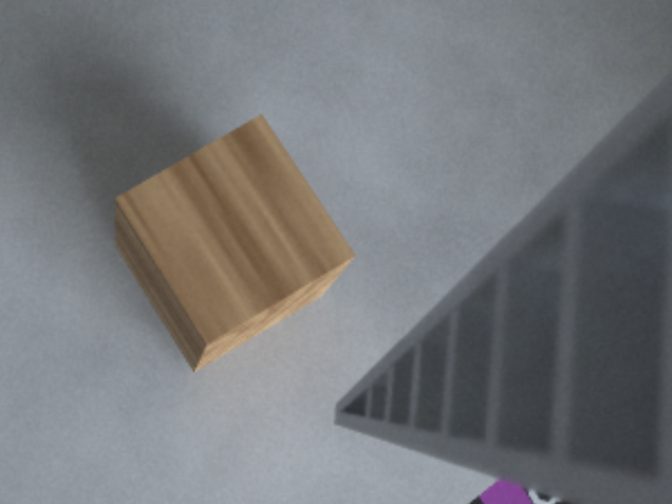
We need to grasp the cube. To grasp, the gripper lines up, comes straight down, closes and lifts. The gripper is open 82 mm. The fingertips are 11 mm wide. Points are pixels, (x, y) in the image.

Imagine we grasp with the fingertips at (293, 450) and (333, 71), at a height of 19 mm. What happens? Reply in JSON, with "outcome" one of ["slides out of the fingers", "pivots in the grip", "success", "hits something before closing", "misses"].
{"outcome": "slides out of the fingers"}
